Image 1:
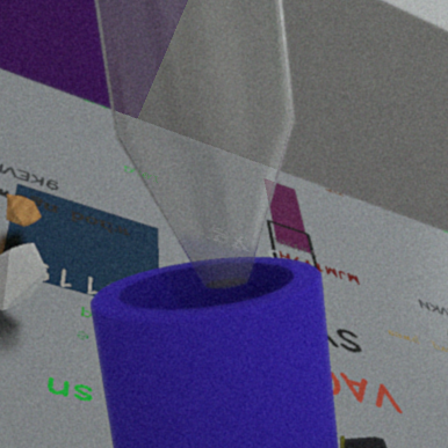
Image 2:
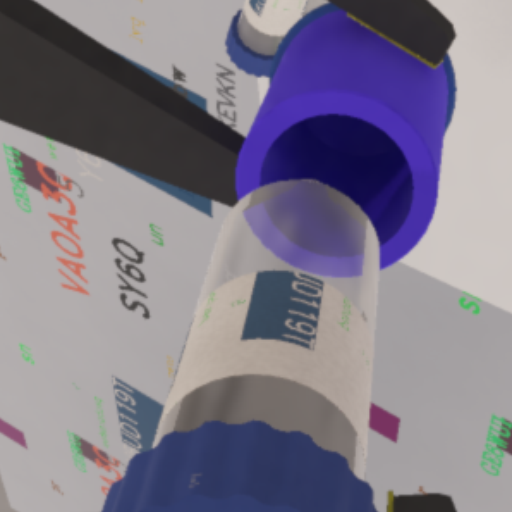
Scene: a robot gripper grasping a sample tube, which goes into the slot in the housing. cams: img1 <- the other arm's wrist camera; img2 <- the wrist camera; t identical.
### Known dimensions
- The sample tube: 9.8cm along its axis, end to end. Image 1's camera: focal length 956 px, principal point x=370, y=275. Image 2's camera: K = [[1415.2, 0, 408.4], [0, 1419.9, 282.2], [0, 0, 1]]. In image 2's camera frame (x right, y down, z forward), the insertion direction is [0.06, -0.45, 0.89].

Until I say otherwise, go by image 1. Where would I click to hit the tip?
x=226, y=282
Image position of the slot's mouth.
x=207, y=284
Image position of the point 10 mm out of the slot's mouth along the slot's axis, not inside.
x=198, y=213
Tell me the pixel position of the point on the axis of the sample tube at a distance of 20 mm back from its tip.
x=207, y=133
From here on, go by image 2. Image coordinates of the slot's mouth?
x=336, y=187
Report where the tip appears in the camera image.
x=309, y=196
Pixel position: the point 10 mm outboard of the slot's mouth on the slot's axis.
x=329, y=213
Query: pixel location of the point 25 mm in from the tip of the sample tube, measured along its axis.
x=296, y=269
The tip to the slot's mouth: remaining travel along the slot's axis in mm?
0.7 mm
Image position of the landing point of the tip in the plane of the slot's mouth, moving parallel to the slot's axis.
x=310, y=194
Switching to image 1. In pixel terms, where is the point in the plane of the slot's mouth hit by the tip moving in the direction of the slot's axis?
x=227, y=288
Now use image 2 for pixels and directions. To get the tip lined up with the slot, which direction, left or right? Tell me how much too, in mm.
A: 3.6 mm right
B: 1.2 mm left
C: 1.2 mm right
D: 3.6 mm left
A
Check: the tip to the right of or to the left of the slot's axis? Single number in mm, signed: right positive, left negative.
-3.6
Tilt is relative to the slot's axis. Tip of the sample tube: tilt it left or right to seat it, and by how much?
Right by 2.6°
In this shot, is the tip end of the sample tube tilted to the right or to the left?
It's tilted to the left.
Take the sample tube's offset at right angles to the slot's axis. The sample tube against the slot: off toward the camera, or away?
away
